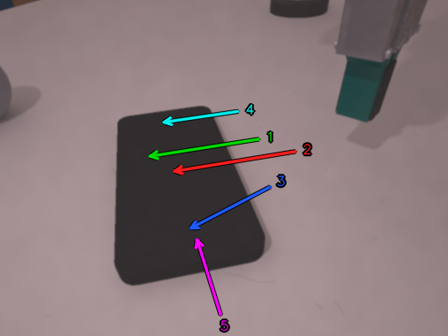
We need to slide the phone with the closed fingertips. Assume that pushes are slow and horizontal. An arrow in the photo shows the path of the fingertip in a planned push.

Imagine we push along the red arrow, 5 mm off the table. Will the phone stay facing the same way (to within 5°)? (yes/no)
yes
